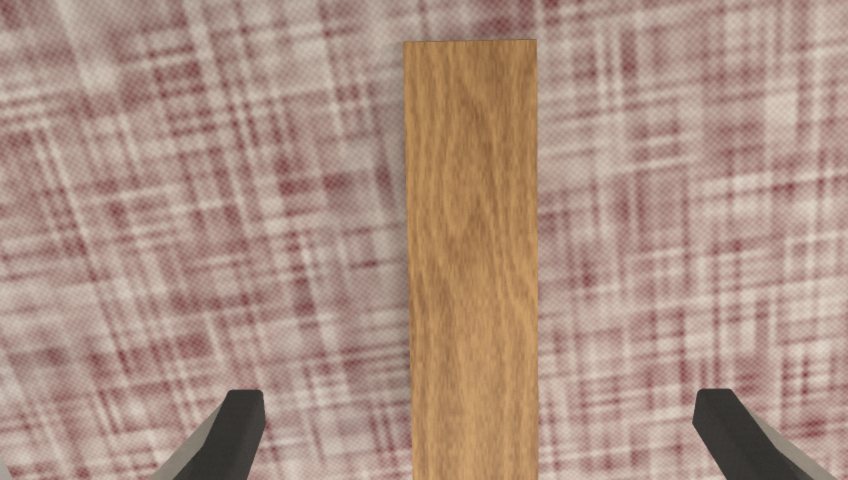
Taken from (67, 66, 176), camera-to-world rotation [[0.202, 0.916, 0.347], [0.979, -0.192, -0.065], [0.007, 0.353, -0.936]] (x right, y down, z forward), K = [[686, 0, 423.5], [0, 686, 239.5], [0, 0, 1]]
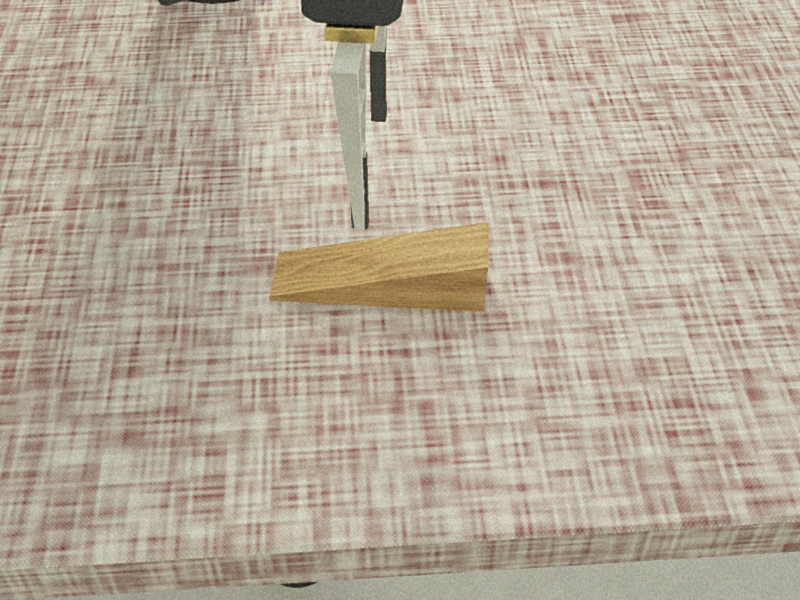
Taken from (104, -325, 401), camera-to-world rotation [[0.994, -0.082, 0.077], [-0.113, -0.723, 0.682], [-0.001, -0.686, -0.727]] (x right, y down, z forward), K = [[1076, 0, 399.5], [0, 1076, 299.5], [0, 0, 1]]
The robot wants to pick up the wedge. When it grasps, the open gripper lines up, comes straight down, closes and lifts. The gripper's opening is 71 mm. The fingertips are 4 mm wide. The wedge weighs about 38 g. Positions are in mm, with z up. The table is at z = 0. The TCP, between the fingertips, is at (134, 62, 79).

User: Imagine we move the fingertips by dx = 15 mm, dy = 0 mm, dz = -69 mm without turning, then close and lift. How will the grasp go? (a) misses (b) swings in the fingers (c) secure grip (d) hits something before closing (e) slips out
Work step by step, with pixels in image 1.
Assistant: Open fingertips: (336, 305) and (602, 305)
Their height above the table: 11 mm
Way in: clear.
The fingers overlap it by 11 mm from their tips.
Width at the pads: 32 mm
Once gripped, the pads press on it head-on.
Weight: about 38 g
Center of mass: (470, 314), 3 mm horizontally from the middle of where it's gripped
The pads can hold that.
Answer: c

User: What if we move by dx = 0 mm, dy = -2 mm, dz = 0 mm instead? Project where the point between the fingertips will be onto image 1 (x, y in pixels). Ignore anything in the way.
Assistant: (468, 408)

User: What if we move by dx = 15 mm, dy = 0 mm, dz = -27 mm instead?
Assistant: (481, 392)

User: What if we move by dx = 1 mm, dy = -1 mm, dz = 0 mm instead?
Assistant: (477, 411)
